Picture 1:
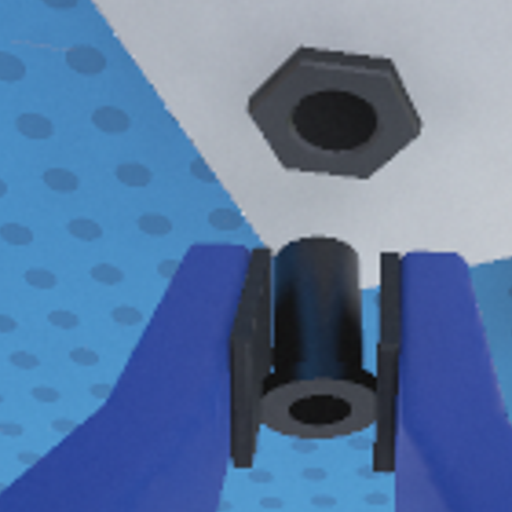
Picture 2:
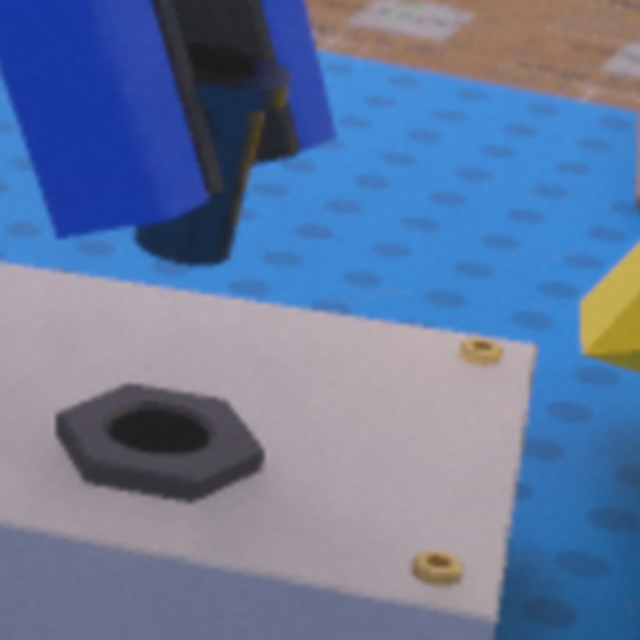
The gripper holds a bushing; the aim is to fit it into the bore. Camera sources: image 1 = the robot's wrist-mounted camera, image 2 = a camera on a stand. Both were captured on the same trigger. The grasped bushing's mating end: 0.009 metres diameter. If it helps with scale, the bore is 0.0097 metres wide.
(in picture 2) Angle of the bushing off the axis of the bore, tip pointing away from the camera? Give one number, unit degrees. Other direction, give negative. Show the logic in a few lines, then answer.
If it were straight, the bushing would be seen about 67° from end-on
It's seen about 68° from end-on
Its rear end leans 68 - 67 = 1° further from the camera, so its tip points nearer to the camera
Final answer: -1
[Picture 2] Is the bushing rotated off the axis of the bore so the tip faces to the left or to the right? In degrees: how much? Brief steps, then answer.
Tip at (182, 246)
10 mm back along its center line: (204, 144)
If it were straight, that would be at (193, 144)
The difference has a component of 11.7 px to the right
At about 11.37 px/mm, that's 11.7 / 11.37 = 1.0 mm
Its rear end leans asin(1.0 / 10) = 6° that way, so its tip points to the left
Final answer: Left, 6°
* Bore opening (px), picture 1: (334, 124)
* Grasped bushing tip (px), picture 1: (316, 261)
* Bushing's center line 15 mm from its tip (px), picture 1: (319, 387)
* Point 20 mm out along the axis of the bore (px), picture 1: (324, 259)
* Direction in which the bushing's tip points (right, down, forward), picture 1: [-0.05, -0.80, 0.59]
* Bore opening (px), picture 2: (159, 428)
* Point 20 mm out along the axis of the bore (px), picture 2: (180, 238)
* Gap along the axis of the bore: 19.8 mm
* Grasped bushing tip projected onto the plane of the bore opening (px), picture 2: (161, 433)
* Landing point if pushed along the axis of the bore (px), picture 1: (327, 129)
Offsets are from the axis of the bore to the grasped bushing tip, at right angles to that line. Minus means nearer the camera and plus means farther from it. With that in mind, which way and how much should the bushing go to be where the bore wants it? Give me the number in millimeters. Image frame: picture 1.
-0.8 mm
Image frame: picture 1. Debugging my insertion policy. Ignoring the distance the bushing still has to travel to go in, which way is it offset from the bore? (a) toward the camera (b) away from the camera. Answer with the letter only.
b
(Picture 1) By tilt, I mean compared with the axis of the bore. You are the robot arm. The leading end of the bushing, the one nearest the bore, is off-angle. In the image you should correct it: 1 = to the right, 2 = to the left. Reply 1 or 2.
1
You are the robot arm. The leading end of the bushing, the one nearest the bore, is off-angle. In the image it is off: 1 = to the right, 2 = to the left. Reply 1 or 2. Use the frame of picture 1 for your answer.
2
